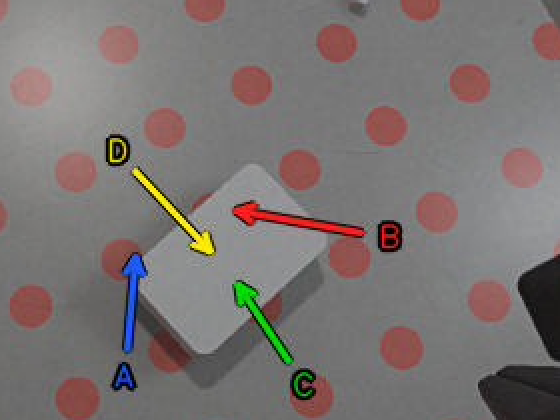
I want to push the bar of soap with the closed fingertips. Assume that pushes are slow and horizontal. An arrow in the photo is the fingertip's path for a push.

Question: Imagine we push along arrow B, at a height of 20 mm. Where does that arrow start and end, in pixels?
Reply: From (361, 232) to (236, 210)

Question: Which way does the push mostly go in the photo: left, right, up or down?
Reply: left

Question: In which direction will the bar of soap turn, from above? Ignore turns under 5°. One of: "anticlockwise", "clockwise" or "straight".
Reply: anticlockwise
